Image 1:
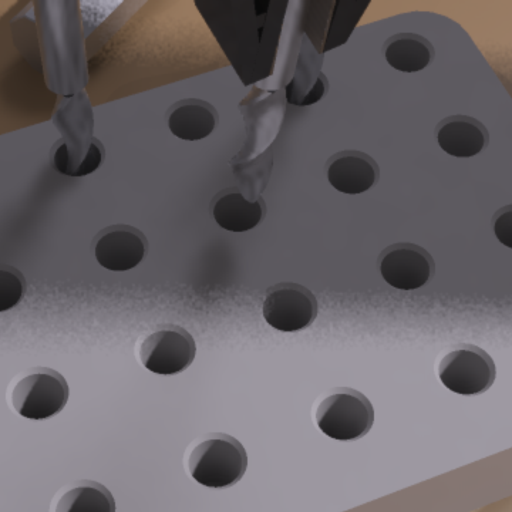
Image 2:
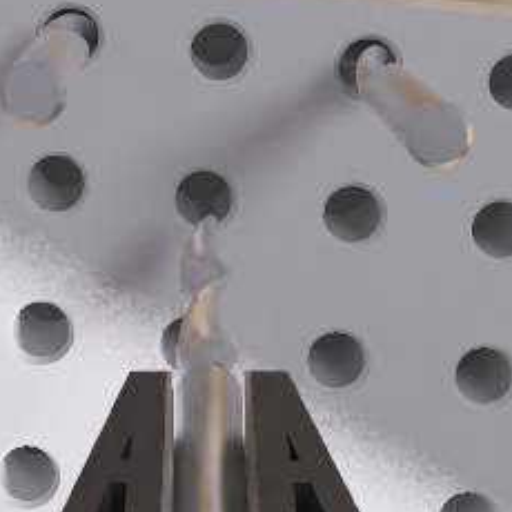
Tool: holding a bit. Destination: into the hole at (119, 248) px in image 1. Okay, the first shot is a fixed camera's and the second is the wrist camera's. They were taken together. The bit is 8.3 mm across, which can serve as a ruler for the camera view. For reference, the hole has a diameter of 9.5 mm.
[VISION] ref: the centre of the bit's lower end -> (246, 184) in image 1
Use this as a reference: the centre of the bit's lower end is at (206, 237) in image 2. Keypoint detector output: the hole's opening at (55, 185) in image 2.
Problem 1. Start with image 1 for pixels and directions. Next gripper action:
Tilt the bit's back end 4 degrees left and 11 degrees away from the camera, pivoting on its leading end. Shift the bit 24.9 mm left and 5.7 mm towards the camera. Then guide it straight in.
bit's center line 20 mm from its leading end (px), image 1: (256, 132)
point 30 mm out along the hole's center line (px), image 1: (108, 149)
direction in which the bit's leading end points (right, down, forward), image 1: [-0.09, 0.36, 0.93]
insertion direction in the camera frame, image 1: [-0.01, 0.52, 0.85]
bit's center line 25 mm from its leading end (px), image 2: (207, 324)
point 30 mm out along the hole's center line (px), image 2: (35, 236)
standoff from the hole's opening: 11.4 mm
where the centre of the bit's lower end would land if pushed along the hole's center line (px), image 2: (204, 218)
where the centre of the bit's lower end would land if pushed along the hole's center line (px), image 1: (245, 219)
